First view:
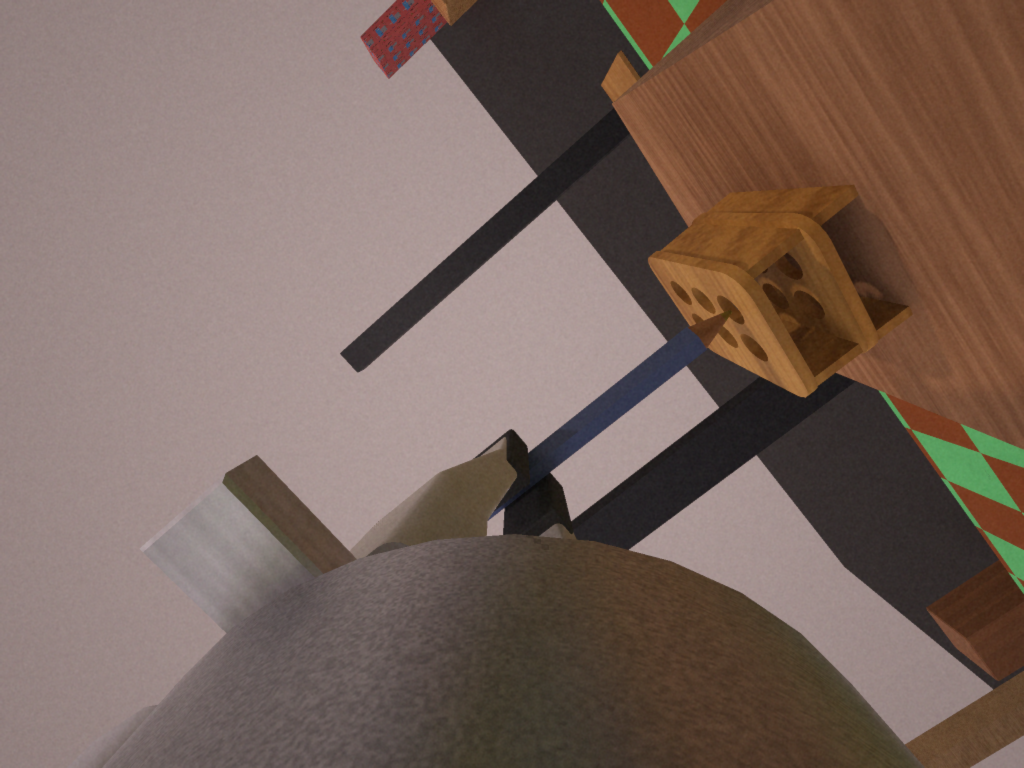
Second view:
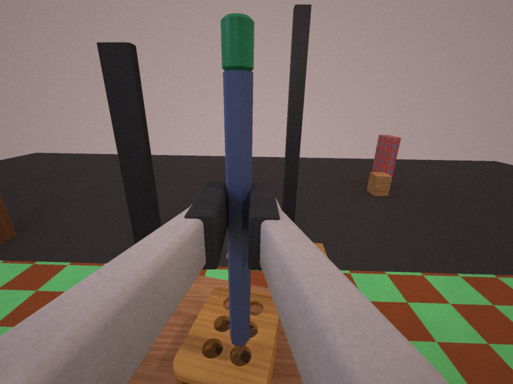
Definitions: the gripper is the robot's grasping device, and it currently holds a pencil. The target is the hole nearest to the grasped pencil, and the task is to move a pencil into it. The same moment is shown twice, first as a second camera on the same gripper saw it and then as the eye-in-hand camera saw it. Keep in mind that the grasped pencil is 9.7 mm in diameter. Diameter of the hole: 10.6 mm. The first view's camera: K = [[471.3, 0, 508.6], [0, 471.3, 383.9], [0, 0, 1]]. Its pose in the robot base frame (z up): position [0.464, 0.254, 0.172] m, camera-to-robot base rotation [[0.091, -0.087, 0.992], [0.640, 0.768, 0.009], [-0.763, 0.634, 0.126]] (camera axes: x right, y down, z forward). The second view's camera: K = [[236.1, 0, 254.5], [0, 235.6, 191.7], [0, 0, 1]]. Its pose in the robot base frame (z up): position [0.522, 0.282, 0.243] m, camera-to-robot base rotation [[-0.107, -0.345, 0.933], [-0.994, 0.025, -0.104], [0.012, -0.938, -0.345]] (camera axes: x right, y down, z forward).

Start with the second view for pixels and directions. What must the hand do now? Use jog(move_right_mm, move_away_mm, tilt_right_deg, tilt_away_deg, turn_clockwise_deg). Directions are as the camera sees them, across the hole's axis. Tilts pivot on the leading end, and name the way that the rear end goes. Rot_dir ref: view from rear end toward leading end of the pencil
jog(0.4, 0.2, 0, 0, 0)
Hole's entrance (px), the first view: (730, 309)
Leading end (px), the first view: (730, 311)
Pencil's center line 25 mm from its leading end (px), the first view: (659, 367)
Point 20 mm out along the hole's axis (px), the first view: (672, 355)
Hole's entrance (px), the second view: (240, 355)
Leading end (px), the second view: (239, 355)
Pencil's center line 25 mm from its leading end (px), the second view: (239, 316)
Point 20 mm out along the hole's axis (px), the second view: (240, 324)
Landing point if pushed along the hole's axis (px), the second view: (239, 355)
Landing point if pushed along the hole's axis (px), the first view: (731, 310)
